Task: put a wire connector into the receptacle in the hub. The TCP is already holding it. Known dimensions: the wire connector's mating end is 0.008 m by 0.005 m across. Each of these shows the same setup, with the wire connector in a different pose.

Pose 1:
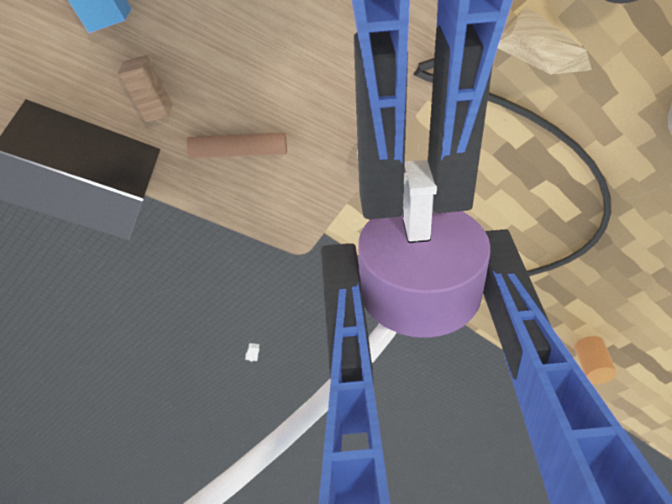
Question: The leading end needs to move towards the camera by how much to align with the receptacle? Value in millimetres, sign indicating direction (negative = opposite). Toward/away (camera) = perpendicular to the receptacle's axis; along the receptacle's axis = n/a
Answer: 0

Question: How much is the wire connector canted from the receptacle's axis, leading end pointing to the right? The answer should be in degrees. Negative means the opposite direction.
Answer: 0

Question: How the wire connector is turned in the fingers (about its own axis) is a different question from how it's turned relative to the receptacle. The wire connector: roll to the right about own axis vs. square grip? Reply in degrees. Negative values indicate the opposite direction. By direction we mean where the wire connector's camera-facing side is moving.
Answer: 0

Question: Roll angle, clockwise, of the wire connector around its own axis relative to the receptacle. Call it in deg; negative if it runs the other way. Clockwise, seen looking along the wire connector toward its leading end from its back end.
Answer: 0

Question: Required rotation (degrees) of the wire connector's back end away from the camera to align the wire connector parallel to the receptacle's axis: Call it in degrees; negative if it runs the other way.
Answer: 0
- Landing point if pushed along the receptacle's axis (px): [416, 229]
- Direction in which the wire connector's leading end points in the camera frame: [0.06, 0.70, 0.71]
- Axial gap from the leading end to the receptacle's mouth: 0 mm

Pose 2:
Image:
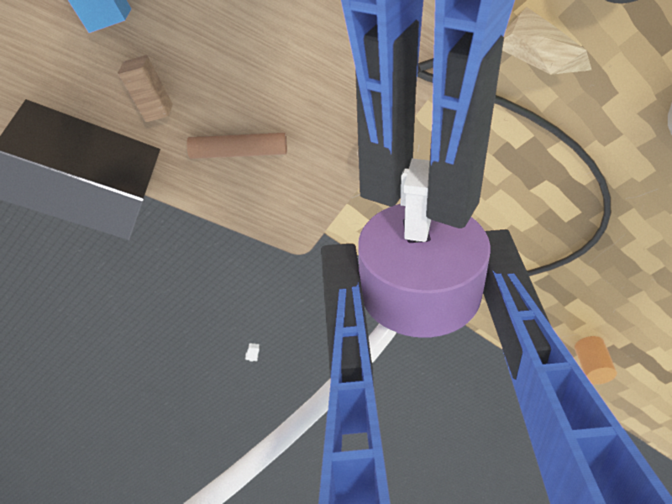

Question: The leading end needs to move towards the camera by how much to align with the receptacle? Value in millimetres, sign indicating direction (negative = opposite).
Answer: -1

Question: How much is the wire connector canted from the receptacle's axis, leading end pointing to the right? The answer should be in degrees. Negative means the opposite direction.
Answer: 0

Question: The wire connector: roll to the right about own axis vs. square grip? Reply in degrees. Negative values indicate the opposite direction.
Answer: 15

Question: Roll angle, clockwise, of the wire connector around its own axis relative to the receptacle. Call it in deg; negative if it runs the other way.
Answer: 19

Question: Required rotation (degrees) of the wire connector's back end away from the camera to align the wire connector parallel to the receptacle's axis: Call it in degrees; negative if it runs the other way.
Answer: 0
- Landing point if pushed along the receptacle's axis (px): [417, 234]
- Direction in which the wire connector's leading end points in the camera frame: [0.06, 0.70, 0.71]
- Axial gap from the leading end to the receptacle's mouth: 2 mm

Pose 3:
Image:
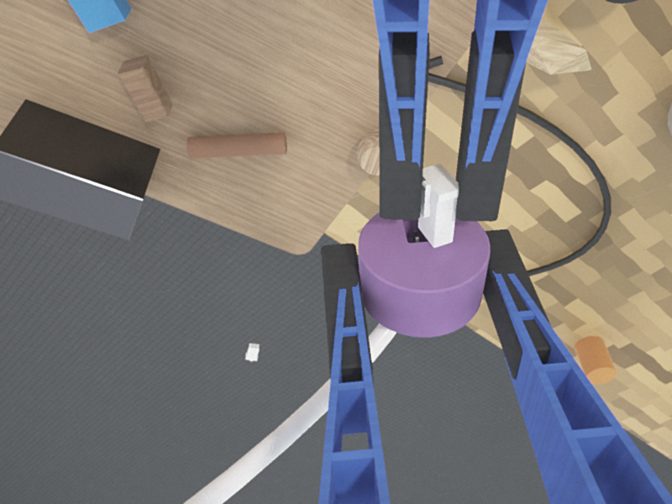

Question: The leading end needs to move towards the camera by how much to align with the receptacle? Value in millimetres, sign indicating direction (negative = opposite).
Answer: -1

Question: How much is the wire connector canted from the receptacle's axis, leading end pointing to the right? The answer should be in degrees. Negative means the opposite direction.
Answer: 0

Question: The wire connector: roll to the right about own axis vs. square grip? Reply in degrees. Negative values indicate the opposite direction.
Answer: 27

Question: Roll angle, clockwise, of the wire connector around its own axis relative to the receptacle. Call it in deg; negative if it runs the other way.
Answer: -18

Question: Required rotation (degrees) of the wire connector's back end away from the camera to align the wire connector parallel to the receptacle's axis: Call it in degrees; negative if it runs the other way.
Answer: 0
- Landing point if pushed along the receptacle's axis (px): [435, 235]
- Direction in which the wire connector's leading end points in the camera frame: [0.06, 0.70, 0.71]
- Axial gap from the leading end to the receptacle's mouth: 0 mm

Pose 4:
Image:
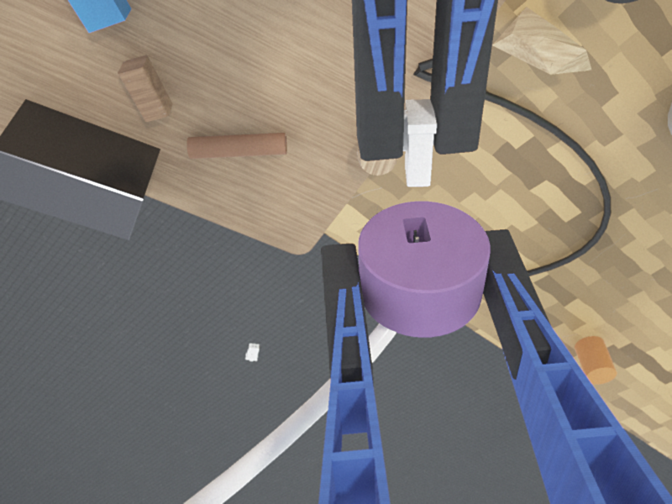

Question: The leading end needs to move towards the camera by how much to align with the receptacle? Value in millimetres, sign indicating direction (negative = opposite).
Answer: 3

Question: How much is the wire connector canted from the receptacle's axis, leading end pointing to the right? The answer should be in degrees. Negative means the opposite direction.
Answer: 0

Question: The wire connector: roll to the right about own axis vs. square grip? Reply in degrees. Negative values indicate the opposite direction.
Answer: -5

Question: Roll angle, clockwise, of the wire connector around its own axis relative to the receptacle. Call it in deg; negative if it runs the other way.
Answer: 5

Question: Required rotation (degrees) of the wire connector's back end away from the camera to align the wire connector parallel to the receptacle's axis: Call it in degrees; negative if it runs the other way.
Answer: 0
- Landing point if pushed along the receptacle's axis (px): [414, 221]
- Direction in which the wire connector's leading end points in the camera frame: [0.06, 0.70, 0.71]
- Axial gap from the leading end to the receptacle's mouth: 14 mm

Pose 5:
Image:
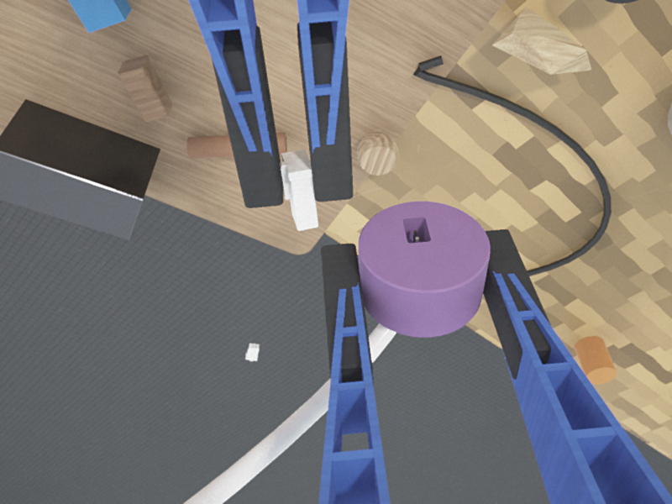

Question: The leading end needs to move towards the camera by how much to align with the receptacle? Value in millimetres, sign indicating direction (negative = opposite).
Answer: 4

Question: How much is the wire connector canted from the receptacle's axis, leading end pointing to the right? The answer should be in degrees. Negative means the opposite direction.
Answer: 1

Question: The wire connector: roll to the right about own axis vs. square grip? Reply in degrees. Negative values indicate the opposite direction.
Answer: 10

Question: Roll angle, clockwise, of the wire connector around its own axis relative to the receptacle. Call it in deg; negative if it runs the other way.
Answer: -10

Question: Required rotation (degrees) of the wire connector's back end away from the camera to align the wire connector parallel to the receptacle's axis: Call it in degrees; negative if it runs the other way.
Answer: -7
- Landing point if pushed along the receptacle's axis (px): [305, 222]
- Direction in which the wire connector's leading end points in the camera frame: [0.08, 0.78, 0.62]
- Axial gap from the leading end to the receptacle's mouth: 1 mm

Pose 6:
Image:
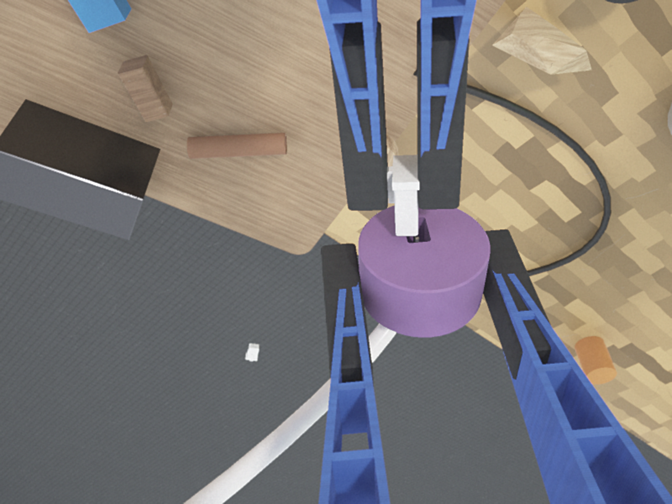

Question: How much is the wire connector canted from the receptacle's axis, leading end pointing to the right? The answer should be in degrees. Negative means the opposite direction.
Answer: 3

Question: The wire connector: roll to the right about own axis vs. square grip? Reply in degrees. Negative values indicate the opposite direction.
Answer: 0

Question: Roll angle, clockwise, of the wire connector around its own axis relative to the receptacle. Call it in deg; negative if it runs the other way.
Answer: 9

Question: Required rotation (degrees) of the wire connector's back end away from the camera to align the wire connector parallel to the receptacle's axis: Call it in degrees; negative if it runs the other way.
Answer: 0
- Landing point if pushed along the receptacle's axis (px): [406, 230]
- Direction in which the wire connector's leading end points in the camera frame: [0.10, 0.70, 0.71]
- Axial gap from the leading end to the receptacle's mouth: 2 mm

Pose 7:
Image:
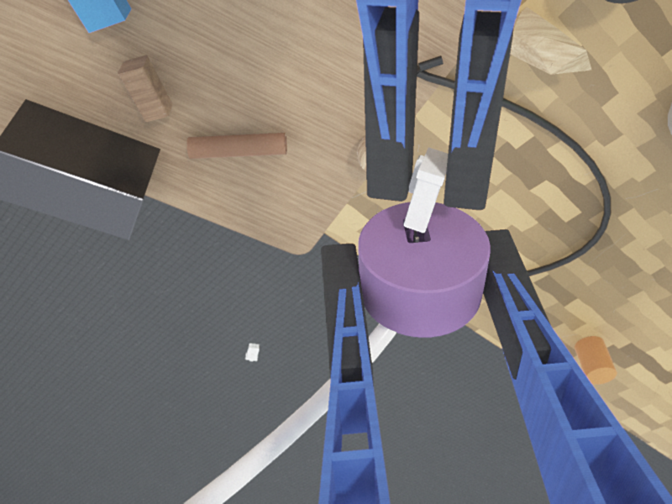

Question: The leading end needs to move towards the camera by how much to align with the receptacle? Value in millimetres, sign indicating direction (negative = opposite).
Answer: 0

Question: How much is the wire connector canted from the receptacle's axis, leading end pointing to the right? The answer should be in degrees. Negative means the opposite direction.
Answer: -11

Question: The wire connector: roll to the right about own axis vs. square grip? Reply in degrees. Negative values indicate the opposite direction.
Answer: -5

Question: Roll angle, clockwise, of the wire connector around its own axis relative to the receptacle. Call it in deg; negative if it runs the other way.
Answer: 23

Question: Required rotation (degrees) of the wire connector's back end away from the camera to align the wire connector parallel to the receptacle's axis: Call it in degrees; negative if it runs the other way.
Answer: -3
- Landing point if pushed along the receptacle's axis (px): [417, 230]
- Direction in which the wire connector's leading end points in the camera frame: [-0.15, 0.71, 0.69]
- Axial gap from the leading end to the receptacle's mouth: 3 mm

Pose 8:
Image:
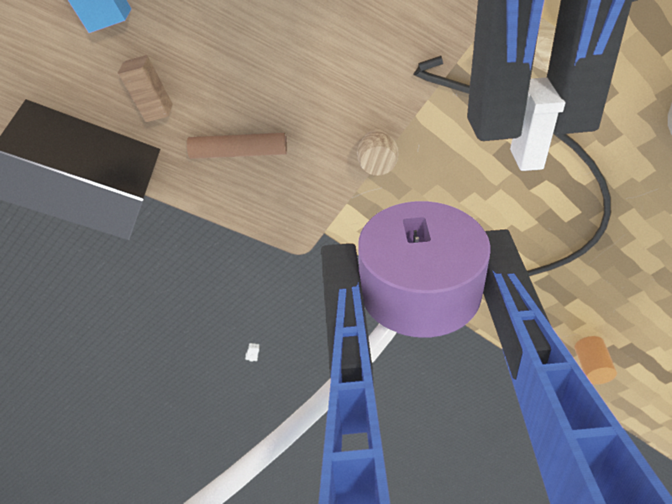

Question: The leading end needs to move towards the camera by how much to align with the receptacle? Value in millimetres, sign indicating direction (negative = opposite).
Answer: 7

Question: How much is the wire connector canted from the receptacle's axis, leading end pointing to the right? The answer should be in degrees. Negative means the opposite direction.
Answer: -1

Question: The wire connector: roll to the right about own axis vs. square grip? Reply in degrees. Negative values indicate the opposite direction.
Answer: 0

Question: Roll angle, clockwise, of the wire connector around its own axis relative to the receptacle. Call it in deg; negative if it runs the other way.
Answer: 0

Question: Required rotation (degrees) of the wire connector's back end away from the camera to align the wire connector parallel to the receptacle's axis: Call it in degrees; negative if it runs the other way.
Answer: 0
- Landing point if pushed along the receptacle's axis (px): [513, 222]
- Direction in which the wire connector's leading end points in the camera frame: [0.04, 0.71, 0.71]
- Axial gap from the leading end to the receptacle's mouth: 18 mm
